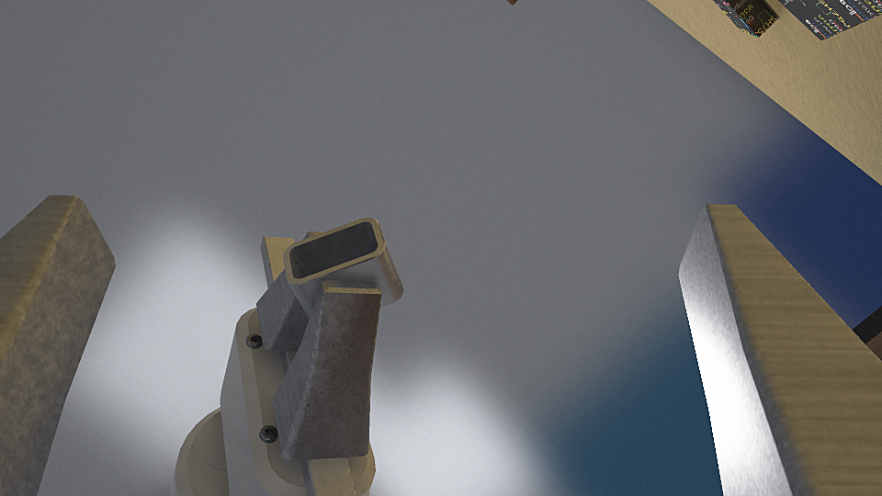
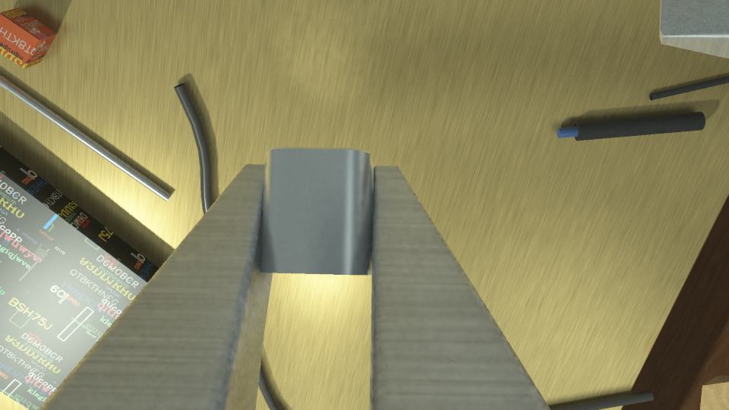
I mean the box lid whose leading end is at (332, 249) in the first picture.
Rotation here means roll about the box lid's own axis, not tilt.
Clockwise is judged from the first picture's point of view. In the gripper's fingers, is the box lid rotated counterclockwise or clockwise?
Clockwise

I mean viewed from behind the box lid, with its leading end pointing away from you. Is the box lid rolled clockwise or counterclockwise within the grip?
Counterclockwise

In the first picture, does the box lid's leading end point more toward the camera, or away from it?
Toward

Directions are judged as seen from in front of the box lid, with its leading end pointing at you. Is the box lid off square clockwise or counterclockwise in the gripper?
Clockwise
